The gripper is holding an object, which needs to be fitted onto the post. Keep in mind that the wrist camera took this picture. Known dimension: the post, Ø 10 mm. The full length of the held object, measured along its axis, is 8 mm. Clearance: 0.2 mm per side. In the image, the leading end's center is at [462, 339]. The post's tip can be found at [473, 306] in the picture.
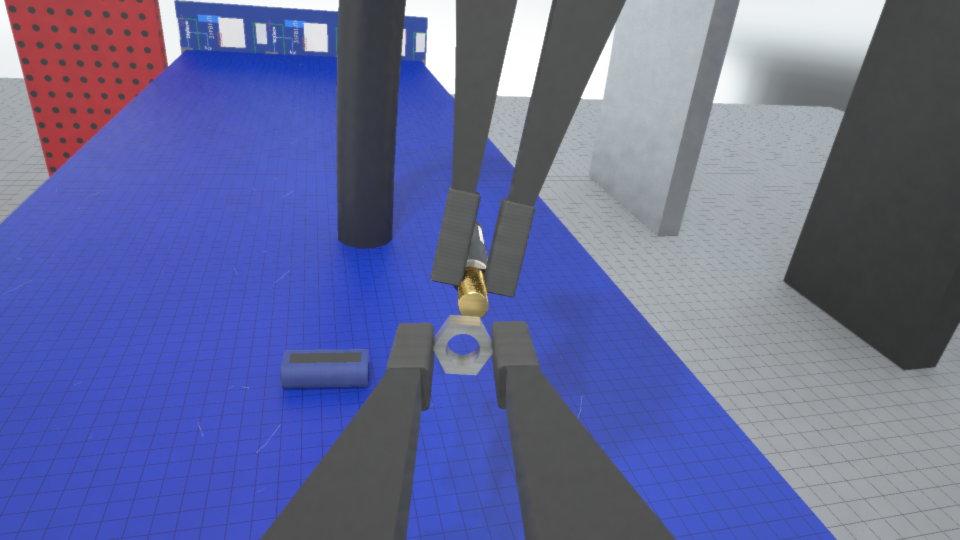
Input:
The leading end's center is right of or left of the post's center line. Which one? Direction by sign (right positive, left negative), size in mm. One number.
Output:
-4

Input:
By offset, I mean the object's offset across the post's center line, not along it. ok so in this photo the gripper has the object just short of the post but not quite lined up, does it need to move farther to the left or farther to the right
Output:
farther to the right

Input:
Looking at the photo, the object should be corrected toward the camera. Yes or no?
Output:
Yes

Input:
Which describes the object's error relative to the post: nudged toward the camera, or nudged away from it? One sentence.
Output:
It's nudged away from the camera.

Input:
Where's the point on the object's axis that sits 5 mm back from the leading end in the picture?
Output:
[462, 345]

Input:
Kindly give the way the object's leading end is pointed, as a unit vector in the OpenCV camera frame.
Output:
[-0.03, -0.26, 0.96]

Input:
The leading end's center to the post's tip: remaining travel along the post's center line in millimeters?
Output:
3 mm

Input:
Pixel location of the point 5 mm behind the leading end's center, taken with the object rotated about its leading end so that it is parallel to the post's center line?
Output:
[462, 345]
